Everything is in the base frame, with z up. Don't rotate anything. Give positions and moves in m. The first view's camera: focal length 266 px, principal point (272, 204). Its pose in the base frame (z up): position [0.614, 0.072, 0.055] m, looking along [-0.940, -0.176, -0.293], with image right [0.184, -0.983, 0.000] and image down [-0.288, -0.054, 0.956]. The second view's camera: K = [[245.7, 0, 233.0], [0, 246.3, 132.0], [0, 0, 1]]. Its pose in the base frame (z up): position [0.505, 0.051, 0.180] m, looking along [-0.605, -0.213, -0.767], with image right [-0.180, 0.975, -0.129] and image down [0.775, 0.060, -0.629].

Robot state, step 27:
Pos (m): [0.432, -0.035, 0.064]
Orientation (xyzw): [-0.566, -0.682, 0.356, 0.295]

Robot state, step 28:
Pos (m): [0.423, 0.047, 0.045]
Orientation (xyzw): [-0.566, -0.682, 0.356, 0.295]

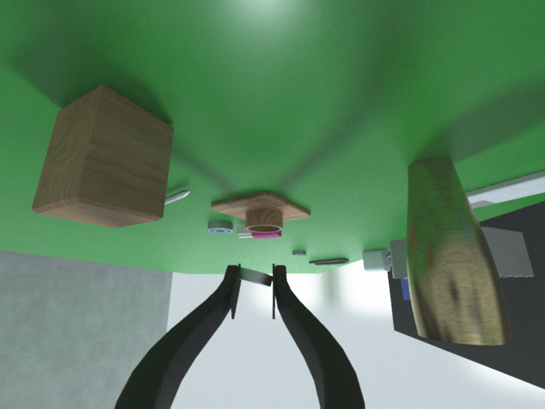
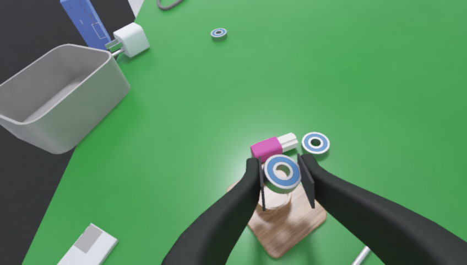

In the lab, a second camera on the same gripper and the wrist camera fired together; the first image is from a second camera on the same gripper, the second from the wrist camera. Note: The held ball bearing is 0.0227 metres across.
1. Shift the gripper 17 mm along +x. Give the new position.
[0.440, 0.047, 0.045]
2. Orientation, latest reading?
[-0.566, -0.682, 0.356, 0.295]
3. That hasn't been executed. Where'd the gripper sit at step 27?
[0.432, -0.035, 0.064]
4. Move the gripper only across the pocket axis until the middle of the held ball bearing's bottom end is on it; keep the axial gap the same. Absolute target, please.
[0.419, 0.042, 0.045]
